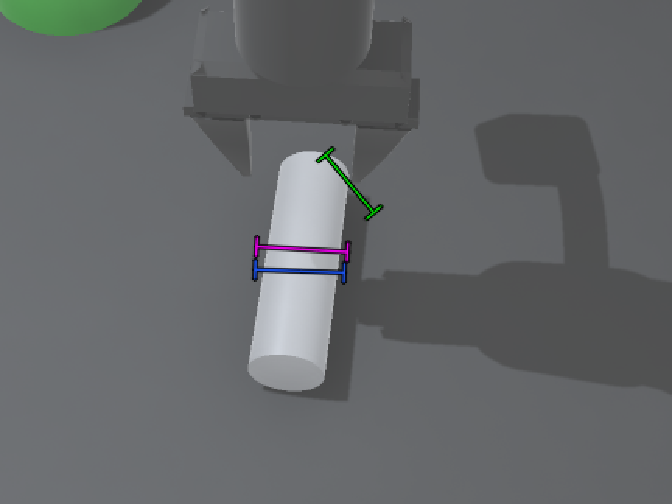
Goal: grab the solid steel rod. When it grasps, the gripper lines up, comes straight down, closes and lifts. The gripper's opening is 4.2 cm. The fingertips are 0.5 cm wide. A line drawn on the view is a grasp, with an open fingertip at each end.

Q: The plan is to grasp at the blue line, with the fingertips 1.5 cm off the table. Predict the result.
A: It's held firmly, and lifts cleanly.
